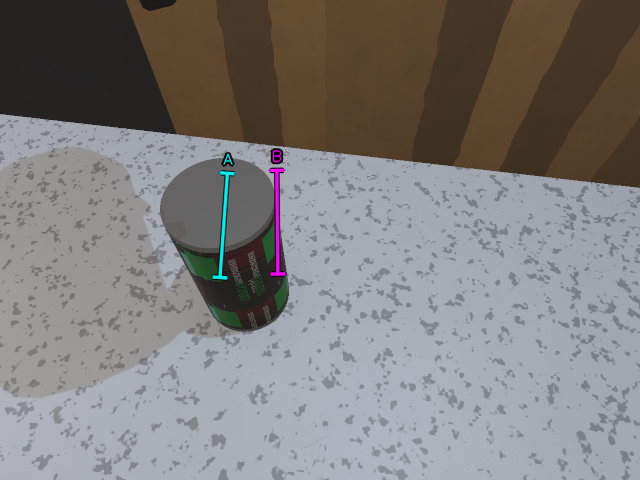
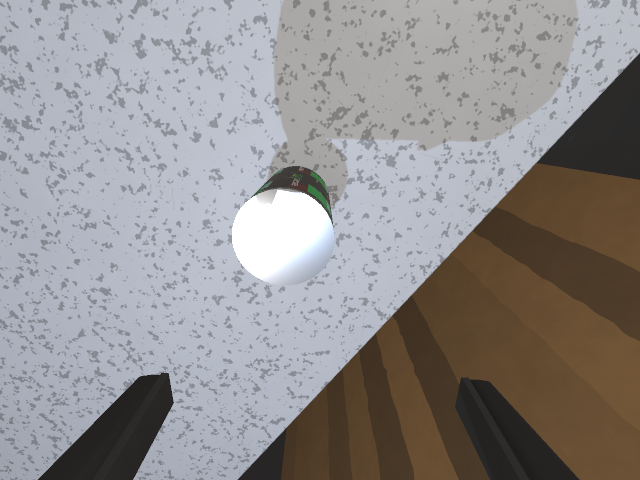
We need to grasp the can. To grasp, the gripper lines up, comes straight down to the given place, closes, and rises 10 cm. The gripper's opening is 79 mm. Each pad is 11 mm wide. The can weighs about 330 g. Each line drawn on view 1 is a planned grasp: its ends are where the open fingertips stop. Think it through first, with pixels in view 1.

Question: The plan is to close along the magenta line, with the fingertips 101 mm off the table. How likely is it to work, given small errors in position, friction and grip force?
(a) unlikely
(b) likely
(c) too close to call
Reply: Open fingertips: (276, 170) and (277, 274)
Way in: clear.
The fingers overlap it by 21 mm from their tips.
They meet a corner or a slope.
That's too steep for friction to hold.
Answer: a
